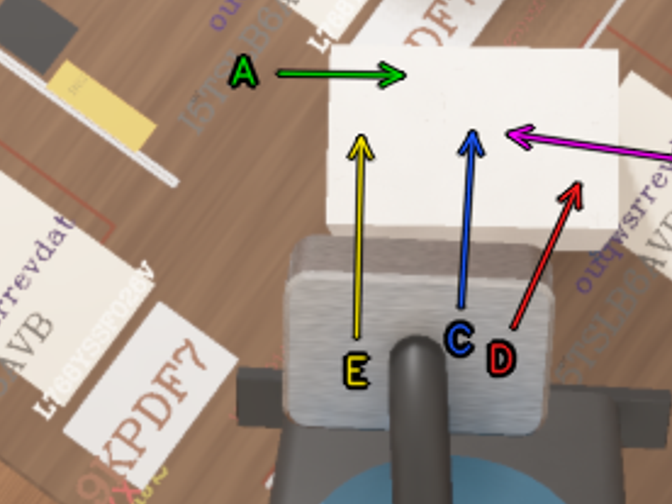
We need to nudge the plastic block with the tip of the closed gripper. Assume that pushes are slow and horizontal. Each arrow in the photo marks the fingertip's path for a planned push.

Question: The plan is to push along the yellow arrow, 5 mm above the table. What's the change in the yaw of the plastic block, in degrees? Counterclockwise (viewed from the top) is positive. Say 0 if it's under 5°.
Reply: -34
